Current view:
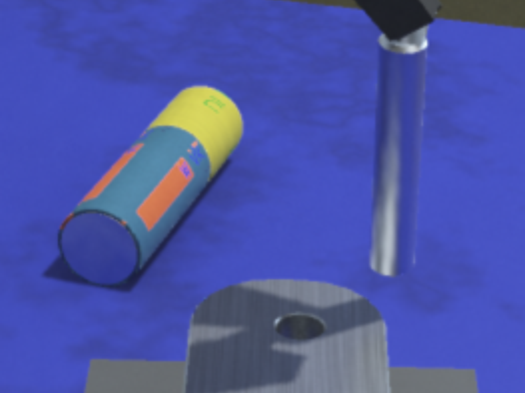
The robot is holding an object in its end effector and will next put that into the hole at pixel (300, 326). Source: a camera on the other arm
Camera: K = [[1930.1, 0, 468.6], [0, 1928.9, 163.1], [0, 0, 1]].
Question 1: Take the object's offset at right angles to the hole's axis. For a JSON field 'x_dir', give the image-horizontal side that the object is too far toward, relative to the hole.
right
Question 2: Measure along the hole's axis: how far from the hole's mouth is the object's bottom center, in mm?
6 mm
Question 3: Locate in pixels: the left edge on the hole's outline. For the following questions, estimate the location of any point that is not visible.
(276, 324)
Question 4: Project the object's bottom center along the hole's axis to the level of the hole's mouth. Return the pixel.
(389, 306)
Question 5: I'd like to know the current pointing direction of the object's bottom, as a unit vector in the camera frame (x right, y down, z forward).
[-0.06, 0.84, 0.54]
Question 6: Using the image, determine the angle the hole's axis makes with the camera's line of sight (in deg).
58.5
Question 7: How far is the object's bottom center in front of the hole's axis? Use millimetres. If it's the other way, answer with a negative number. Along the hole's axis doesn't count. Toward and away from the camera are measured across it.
-6
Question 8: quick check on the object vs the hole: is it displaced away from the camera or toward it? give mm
away from the camera, 6 mm
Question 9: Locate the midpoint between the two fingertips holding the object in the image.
(425, 8)
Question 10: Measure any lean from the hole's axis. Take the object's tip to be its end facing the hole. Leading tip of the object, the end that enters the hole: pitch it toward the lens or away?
Toward the lens
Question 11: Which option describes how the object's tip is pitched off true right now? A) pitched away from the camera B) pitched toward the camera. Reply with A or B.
A
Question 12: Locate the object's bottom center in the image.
(391, 266)
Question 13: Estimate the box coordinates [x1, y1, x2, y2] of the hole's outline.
[276, 313, 324, 338]
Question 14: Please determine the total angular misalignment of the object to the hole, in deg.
6.3
